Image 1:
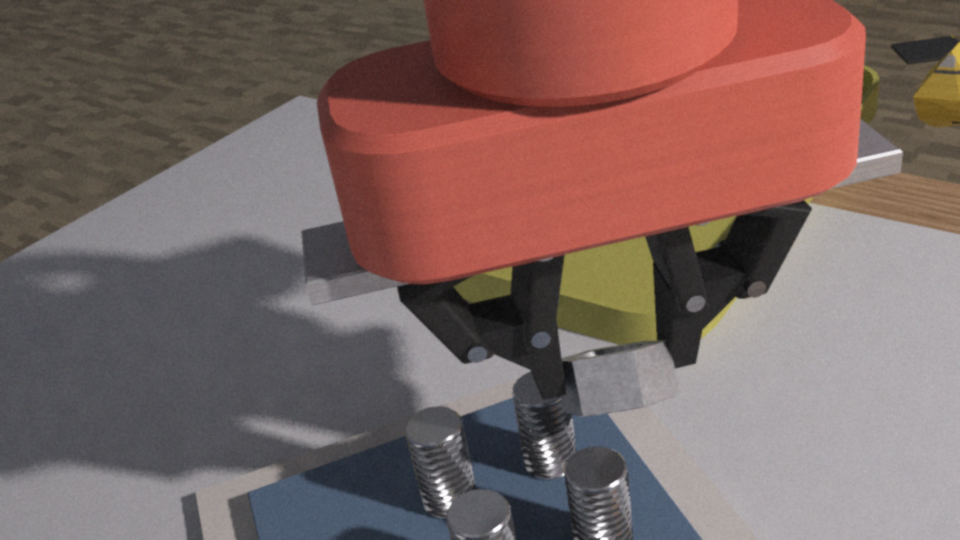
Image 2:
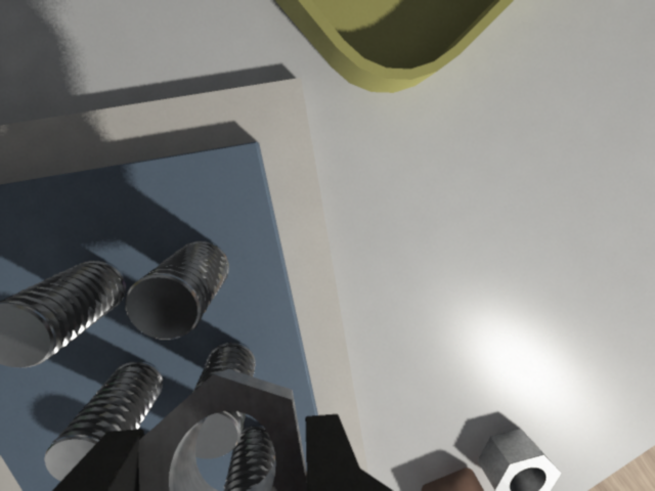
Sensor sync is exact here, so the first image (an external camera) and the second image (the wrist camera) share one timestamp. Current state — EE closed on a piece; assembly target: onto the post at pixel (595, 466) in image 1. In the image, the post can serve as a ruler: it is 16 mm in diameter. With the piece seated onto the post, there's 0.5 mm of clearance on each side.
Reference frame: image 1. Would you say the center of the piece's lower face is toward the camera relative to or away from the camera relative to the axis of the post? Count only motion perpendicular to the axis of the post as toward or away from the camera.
away

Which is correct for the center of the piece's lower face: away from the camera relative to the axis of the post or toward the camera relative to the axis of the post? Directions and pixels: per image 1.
away

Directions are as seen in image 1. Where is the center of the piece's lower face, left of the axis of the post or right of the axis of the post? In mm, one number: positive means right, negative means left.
+7.8

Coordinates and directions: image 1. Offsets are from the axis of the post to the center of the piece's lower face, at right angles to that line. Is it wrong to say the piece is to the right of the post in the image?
No

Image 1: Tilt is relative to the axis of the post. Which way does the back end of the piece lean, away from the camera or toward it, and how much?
Away from the camera, 33.7 degrees.

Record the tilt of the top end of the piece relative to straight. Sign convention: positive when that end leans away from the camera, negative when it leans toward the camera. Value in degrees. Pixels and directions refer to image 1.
33.7°
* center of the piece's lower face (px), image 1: x=620, y=404
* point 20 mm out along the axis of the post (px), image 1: x=588, y=405
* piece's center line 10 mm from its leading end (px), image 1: x=613, y=364
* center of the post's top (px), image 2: x=207, y=436
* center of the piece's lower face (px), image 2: x=238, y=443
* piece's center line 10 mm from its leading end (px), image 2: x=228, y=461
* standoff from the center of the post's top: 10.4 mm
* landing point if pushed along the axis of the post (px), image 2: x=246, y=404
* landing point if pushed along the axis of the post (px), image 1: x=623, y=435

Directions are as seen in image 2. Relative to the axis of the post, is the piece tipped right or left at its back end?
left
